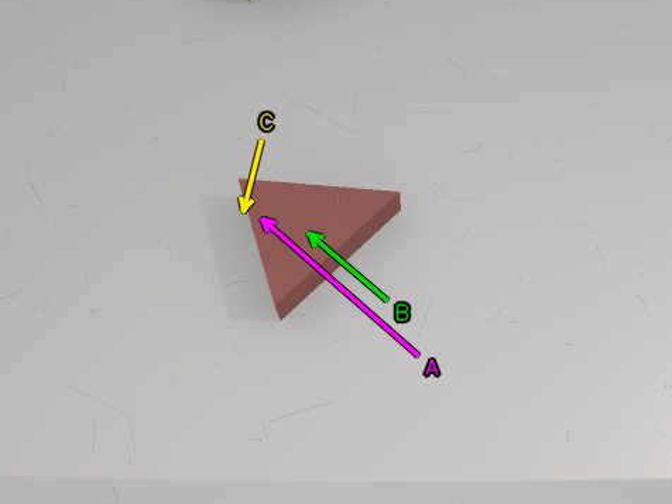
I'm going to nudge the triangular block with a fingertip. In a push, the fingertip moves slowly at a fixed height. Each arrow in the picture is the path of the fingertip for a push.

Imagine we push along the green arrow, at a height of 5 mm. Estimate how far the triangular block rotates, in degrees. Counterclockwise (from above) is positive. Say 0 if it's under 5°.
0
